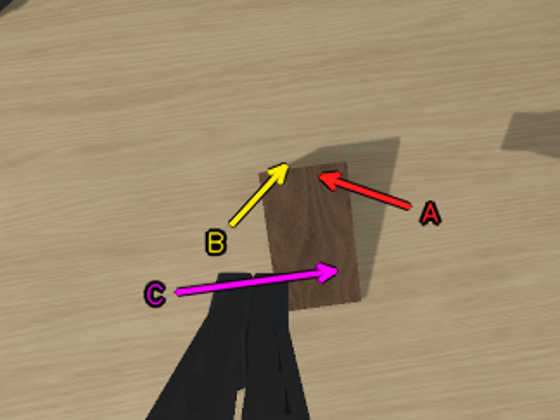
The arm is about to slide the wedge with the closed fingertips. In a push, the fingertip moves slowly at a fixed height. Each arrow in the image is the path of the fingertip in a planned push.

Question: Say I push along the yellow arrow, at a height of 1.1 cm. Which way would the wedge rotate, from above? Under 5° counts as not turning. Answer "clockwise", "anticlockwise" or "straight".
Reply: clockwise
